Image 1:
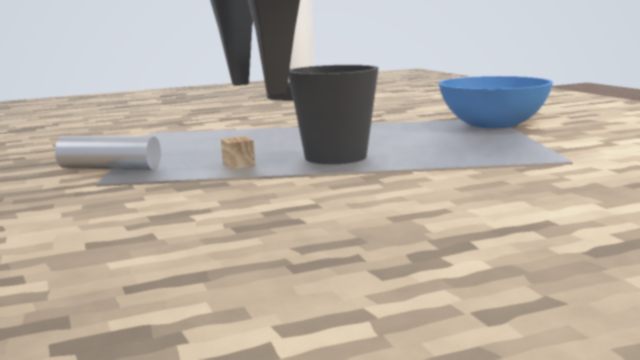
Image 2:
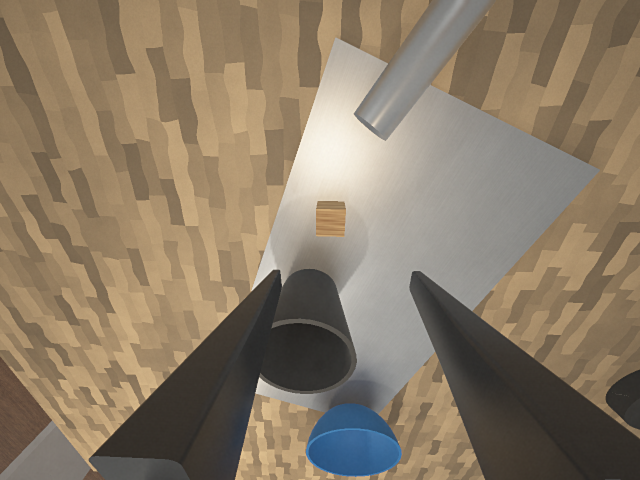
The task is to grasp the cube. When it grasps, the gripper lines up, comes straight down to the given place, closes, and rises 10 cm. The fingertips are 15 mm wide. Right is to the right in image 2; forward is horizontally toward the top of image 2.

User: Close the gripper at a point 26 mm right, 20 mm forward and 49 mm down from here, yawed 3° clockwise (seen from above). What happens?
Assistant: A finger hits the cube on the way in.
